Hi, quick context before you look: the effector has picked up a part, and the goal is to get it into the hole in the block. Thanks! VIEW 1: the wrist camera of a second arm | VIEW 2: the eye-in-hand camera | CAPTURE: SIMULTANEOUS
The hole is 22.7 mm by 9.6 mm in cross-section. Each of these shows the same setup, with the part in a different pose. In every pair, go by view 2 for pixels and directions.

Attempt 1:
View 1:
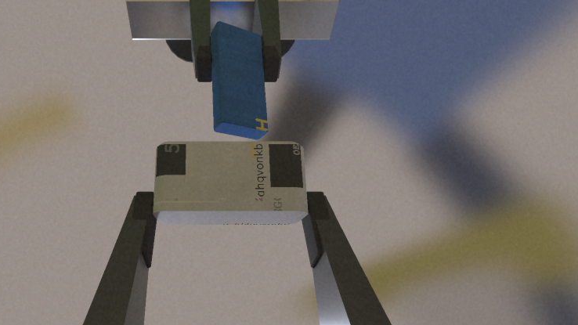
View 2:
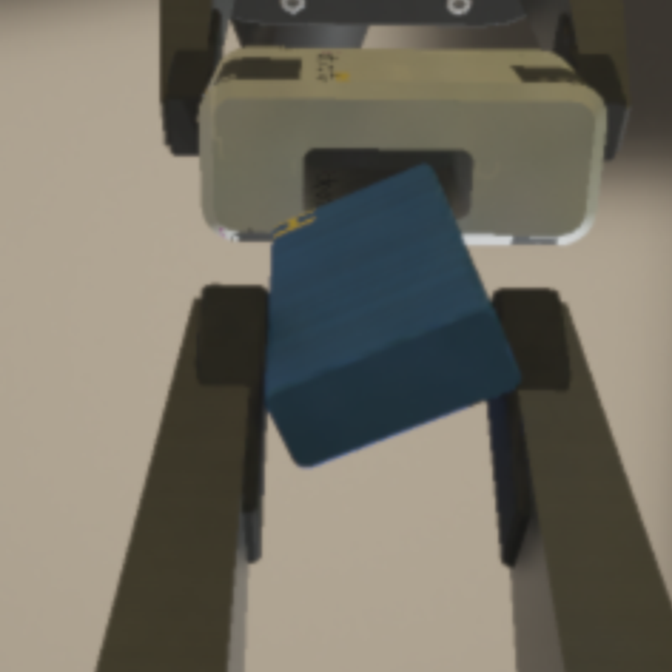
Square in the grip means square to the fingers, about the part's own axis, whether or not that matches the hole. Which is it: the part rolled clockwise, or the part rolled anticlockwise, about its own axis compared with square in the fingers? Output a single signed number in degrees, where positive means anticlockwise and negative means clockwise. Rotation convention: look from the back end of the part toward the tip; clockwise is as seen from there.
24

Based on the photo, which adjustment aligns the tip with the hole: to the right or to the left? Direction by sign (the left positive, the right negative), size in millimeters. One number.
-4.0

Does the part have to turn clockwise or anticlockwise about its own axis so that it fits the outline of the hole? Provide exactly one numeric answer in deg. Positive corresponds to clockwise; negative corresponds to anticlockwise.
24

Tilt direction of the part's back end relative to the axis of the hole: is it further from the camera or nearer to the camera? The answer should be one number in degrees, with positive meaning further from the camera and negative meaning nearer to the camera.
0

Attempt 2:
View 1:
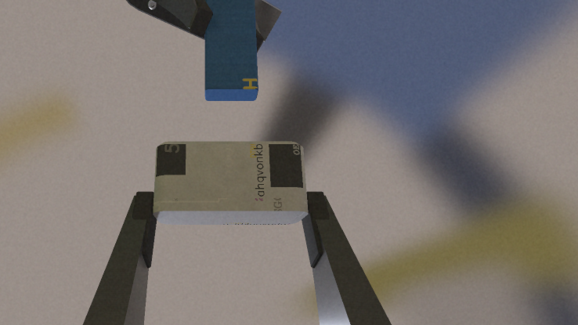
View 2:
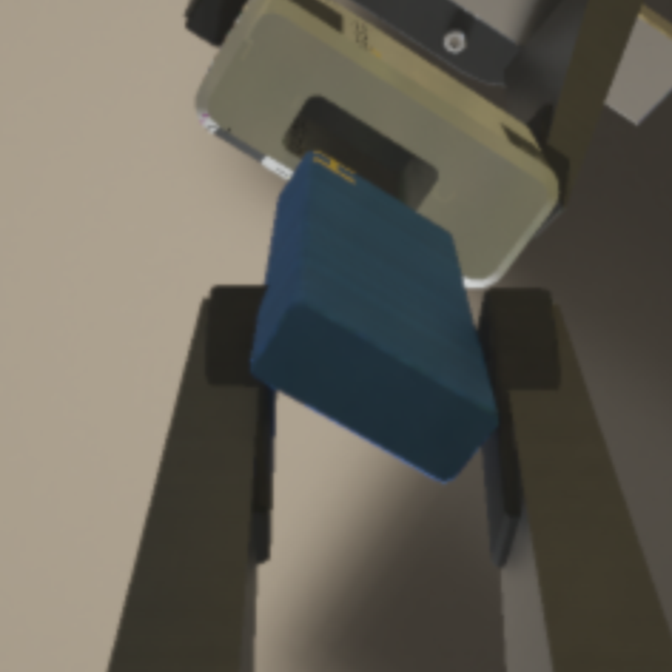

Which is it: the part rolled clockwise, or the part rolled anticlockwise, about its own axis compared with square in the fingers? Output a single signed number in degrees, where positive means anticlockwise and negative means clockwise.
-32

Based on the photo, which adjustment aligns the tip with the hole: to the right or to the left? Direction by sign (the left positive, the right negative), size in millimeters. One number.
0.3

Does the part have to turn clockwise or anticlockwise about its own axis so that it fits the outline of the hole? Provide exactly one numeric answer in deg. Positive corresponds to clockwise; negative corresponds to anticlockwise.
0

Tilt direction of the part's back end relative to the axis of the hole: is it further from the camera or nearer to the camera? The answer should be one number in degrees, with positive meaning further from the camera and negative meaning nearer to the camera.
0

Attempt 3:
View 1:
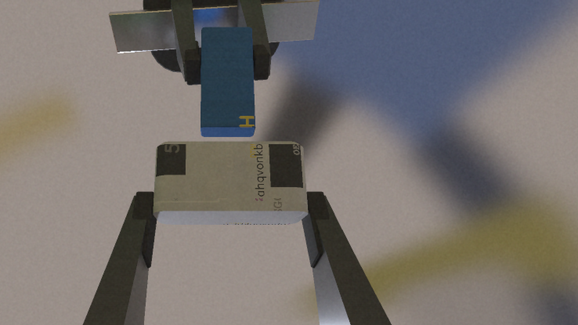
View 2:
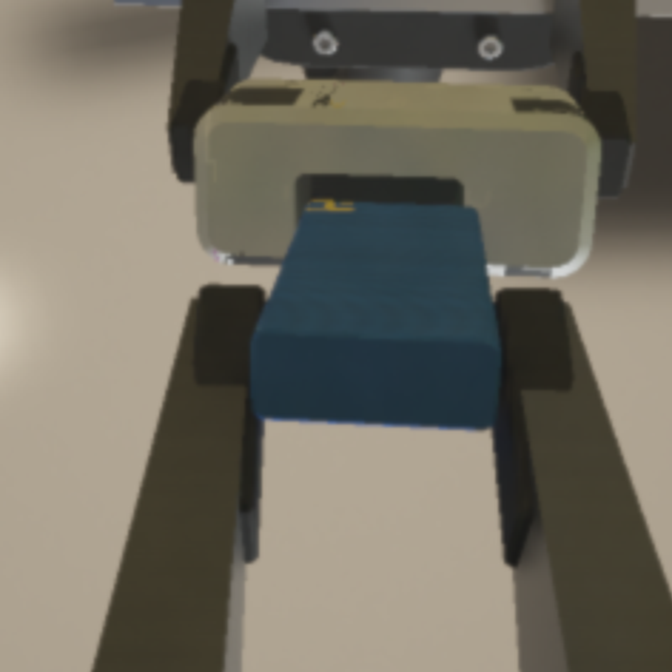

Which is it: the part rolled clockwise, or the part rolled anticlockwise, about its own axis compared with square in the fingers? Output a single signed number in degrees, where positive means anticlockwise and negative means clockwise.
0

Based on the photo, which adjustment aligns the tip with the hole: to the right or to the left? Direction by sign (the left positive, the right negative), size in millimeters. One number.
1.9

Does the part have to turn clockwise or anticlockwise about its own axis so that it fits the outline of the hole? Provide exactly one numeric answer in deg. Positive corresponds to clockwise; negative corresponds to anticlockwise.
0

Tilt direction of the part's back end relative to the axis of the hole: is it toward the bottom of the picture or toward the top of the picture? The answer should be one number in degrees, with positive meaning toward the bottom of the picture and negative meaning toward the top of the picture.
0

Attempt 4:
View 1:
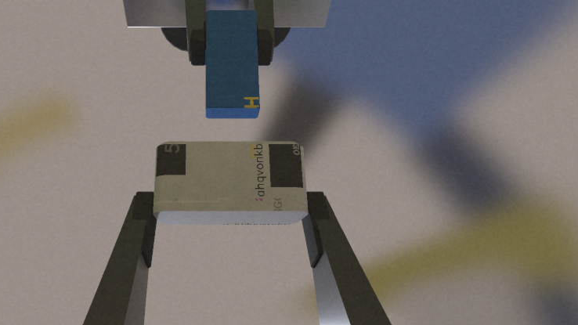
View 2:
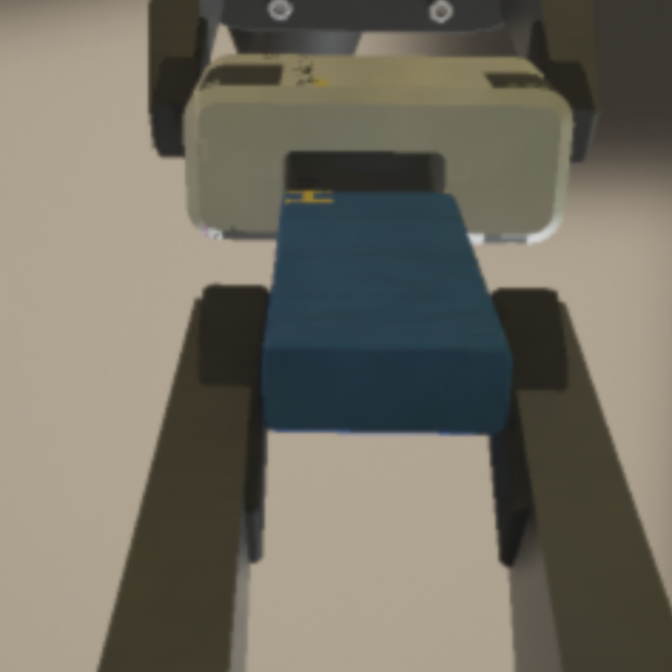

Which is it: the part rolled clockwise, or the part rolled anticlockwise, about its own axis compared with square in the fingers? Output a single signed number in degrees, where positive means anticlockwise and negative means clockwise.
0

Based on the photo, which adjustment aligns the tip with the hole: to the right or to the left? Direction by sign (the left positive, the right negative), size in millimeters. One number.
0.0

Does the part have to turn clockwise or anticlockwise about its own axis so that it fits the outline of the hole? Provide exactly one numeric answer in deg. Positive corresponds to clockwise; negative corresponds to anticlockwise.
0

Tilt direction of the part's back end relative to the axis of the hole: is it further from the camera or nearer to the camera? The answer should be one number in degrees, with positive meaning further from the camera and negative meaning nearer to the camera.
0
